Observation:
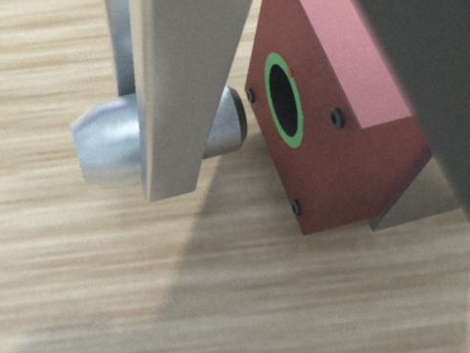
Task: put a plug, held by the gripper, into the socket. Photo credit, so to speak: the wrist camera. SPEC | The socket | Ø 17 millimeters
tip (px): x=238, y=113
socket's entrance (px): x=283, y=100
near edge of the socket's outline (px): x=295, y=97
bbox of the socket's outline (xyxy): [269, 63, 298, 136]
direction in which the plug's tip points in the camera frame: [0.97, -0.24, 0.10]
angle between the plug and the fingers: 90°
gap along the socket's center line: 10 mm
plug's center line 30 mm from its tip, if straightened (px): x=109, y=146
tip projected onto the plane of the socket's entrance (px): x=282, y=102

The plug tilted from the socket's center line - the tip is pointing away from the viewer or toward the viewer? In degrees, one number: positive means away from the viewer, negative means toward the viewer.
0
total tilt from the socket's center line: 1°
